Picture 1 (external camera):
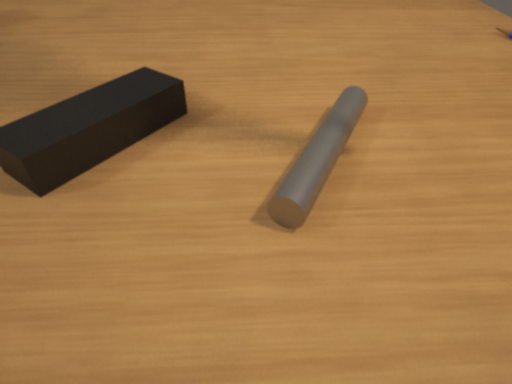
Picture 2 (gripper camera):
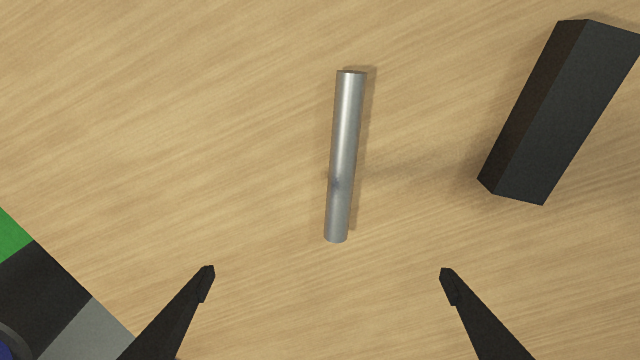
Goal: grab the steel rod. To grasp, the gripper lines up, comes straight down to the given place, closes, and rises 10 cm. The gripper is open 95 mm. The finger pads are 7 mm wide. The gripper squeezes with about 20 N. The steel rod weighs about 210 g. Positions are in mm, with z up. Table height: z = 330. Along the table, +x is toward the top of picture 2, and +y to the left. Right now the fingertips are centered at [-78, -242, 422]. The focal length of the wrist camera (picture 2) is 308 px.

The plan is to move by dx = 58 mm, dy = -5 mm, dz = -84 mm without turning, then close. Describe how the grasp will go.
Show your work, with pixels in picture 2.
Open fingertips: [255, 95] and [417, 95]
Their height above the table: 8 mm
Way in: clear.
The fingers overlap it by 10 mm from their tips.
Width at the pads: 17 mm
Once gripped, the pads press on it head-on.
Weight: about 210 g
Center of mass: [342, 163], 43 mm horizontally from the middle of where it's gripped
The pads can hold that.
Answer: It's held firmly, and lifts cleanly.

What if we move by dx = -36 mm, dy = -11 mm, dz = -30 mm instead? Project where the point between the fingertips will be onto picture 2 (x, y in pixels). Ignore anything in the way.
[345, 284]

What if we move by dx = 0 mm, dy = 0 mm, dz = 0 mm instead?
[326, 271]

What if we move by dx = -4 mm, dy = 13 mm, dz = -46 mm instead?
[303, 219]

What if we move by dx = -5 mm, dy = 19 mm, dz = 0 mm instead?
[283, 280]

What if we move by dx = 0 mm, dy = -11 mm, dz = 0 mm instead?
[351, 271]

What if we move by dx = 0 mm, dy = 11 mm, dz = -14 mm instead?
[302, 250]

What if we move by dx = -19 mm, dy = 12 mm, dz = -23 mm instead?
[303, 269]
